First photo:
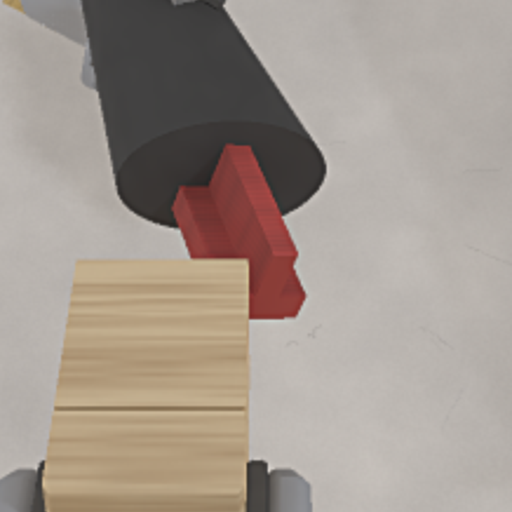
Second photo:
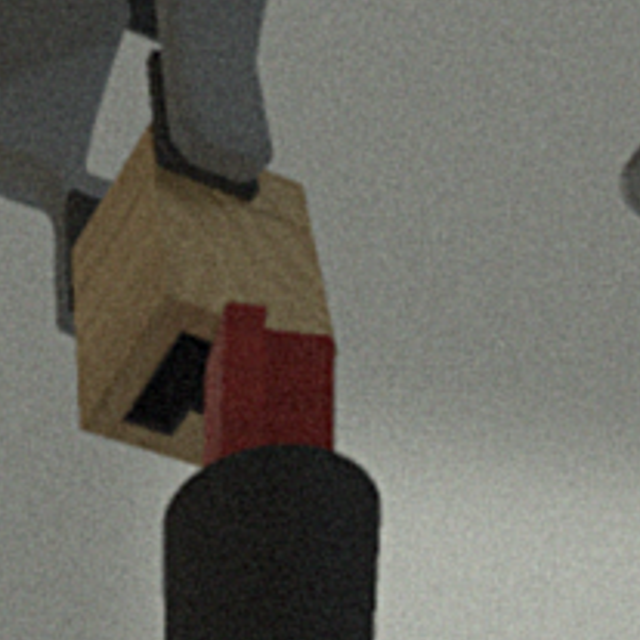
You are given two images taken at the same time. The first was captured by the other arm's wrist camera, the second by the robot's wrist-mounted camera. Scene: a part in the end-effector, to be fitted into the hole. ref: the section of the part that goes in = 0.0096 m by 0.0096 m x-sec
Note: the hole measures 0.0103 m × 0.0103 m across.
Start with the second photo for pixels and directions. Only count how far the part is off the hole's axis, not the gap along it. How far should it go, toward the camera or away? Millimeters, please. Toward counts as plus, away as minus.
-9 mm
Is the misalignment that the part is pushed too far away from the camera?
No
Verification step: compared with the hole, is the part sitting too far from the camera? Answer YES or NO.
NO
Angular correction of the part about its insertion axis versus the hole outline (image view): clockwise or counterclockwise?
clockwise
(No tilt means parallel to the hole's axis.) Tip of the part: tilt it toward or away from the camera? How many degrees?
Away, 16°
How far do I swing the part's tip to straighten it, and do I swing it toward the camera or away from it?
16°, away from the camera
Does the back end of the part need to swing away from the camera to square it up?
No
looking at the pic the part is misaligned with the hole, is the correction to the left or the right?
to the left
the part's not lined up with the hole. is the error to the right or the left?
to the right
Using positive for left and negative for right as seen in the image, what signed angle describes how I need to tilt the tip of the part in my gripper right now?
8°
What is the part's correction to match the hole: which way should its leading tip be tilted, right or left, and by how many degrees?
Left, 8 degrees
